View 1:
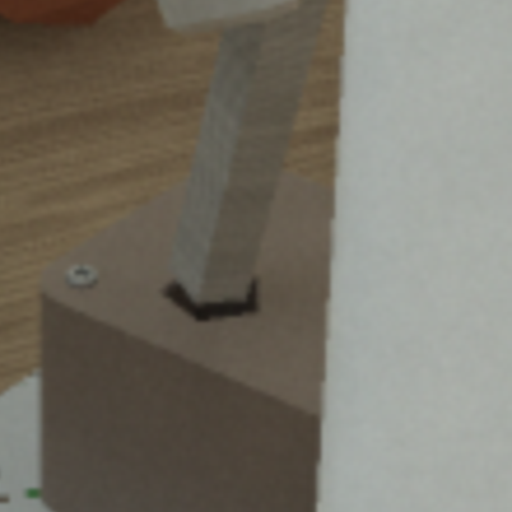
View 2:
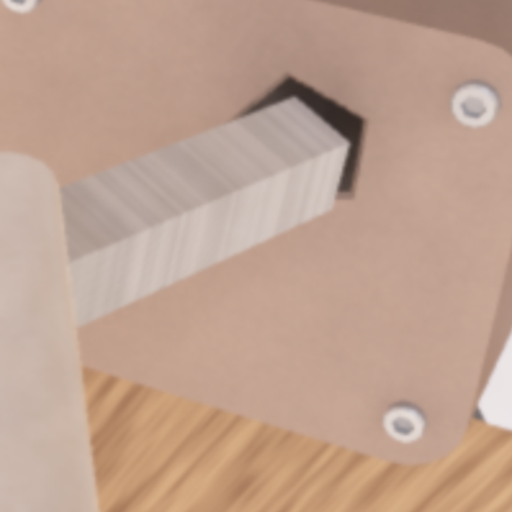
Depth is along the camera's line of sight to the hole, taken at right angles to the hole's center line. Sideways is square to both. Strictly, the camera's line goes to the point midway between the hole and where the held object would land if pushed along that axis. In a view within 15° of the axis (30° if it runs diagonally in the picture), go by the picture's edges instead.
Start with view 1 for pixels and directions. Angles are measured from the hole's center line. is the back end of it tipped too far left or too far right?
right
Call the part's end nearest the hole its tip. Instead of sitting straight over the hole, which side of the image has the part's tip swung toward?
Left
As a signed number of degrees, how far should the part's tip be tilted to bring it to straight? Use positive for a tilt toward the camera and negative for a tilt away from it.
+17°
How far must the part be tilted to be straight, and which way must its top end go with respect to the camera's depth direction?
17 degrees, top end away from the camera
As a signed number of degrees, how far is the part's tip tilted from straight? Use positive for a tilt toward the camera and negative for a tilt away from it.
-17°
